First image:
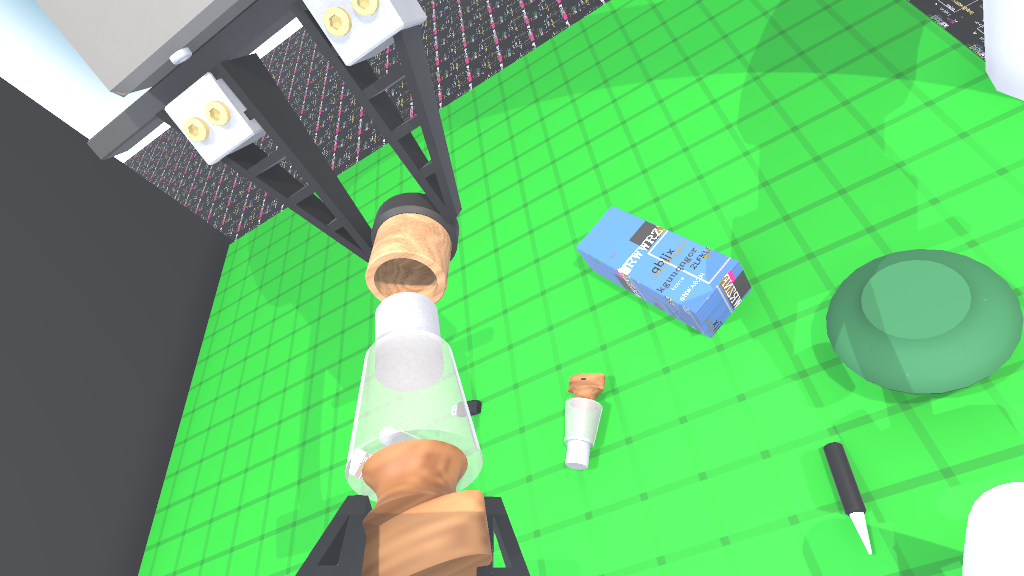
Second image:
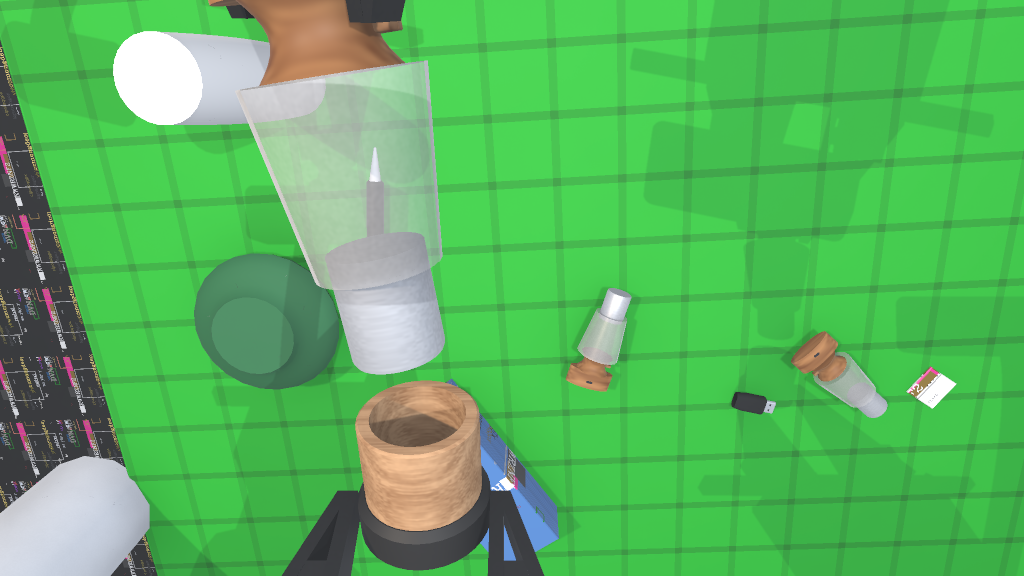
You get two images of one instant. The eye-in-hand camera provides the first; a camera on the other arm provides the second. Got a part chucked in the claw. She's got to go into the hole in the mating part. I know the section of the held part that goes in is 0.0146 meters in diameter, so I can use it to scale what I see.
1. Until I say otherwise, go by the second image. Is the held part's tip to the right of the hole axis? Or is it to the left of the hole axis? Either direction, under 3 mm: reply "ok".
ok

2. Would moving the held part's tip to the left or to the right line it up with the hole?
Right

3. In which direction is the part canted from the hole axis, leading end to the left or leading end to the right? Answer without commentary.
Right

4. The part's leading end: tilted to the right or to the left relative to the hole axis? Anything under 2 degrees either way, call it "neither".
Right

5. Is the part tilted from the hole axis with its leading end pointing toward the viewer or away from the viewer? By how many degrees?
Toward, 7 degrees

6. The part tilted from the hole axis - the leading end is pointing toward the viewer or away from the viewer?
Toward

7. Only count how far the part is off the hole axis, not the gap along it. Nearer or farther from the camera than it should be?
farther

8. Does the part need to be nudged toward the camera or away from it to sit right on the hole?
Toward it
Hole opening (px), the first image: (406, 282)
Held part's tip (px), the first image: (406, 313)
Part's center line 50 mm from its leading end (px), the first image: (418, 512)
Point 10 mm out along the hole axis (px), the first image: (400, 310)
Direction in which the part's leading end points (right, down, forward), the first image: [-0.16, -0.67, 0.73]
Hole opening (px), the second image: (417, 414)
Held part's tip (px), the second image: (400, 352)
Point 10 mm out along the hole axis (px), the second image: (413, 363)
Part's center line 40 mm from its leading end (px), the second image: (337, 87)
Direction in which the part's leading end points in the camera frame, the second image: [0.15, 0.93, 0.35]
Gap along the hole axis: 11.8 mm
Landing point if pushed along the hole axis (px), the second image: (406, 413)
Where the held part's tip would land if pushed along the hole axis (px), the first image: (413, 280)
